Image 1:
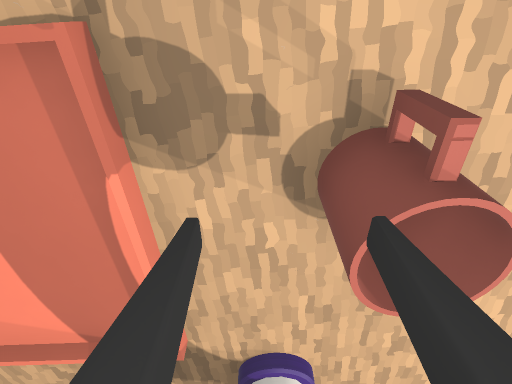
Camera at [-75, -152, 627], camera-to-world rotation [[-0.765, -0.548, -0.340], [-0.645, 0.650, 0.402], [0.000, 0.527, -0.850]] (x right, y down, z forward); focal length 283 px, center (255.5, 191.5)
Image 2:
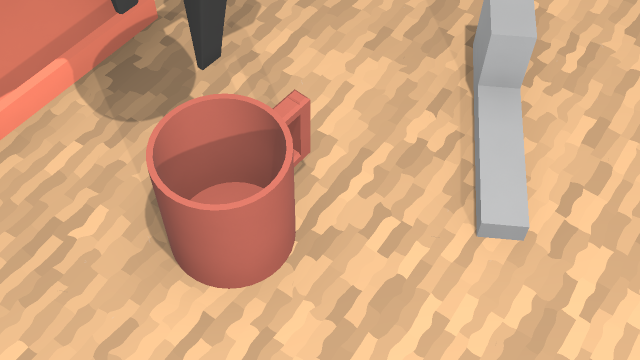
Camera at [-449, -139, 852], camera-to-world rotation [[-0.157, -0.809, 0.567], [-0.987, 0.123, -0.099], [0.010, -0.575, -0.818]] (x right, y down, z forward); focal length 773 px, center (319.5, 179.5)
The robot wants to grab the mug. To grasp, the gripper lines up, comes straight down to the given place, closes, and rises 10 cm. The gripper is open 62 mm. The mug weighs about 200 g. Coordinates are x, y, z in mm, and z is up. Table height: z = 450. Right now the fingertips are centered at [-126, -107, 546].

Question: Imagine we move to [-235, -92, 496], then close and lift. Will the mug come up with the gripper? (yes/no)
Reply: no
